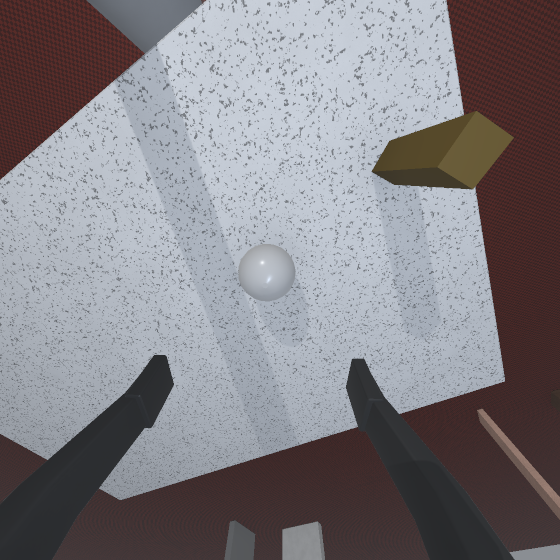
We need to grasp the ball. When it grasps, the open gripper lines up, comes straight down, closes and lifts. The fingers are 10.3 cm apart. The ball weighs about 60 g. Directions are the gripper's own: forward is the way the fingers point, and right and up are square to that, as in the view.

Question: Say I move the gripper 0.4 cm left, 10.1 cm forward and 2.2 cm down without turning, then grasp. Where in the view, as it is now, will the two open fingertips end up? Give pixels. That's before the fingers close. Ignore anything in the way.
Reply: (215, 308) and (313, 310)

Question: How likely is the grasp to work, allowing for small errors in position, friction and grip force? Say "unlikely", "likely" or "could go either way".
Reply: unlikely

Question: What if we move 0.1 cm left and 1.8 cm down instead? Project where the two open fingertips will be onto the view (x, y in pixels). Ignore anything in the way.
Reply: (175, 391) and (343, 394)

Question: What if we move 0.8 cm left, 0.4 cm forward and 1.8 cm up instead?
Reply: (153, 341) and (336, 344)
